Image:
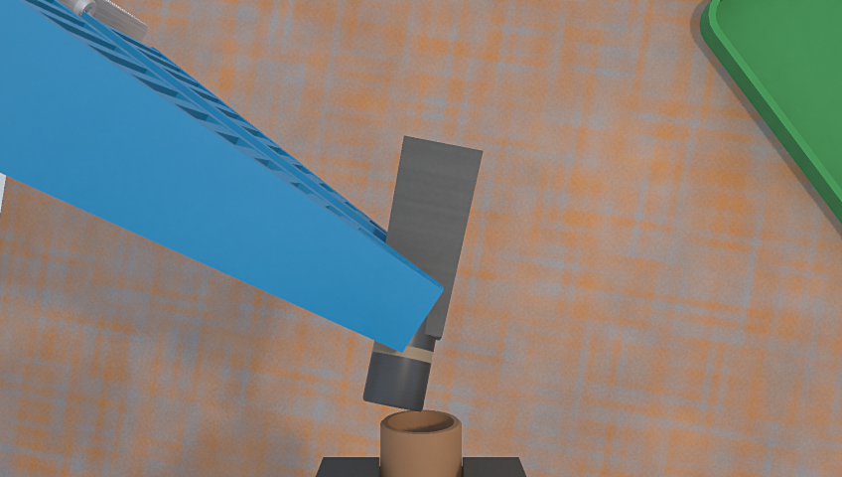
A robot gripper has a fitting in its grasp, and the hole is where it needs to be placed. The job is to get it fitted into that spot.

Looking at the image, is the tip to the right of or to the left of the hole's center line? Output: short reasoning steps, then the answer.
Tip at (392, 406), hole at (421, 421)
Gap along the axis ≈ 3.4 mm
Pushed straight in, it lands at (392, 426)
Its miss has a component of 28.8 px left
Scale that way ≈ 5.97 px/mm
Offset = 28.8 / 5.97 = 4.8 mm
Answer: Left
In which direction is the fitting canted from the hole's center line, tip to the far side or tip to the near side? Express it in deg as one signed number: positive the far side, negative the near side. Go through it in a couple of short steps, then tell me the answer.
If it were straight, the fitting would be seen about 73° from end-on
It's seen about 89° from end-on
Its tail end leans 89 - 73 = 16° to the far side, so its tip points to the near side
Answer: -16
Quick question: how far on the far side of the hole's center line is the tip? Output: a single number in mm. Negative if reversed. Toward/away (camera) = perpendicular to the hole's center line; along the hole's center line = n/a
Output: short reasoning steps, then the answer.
Tip at (392, 406), hole at (421, 421)
Gap along the axis ≈ 3.4 mm
Pushed straight in, it lands at (392, 426)
Its miss has a component of 4.5 px to the near side
Scale that way ≈ 1.91 px/mm
Offset = 4.5 / 1.91 = 2.4 mm
Answer: -2.4
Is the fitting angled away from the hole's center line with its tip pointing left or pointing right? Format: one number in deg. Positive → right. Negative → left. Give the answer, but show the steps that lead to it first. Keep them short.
Tip at (392, 406)
30 mm back along its center line: (426, 232)
If it were straight, that would be at (391, 225)
The difference has a component of 34.8 px right
At about 5.95 px/mm, that's 34.8 / 5.95 = 5.8 mm
Its tail end leans asin(5.8 / 30) = 11° that way, so its tip points left
Answer: -11
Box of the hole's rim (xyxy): [387, 411, 454, 432]
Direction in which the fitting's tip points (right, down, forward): [-0.19, 0.96, -0.20]
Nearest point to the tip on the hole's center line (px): (421, 401)
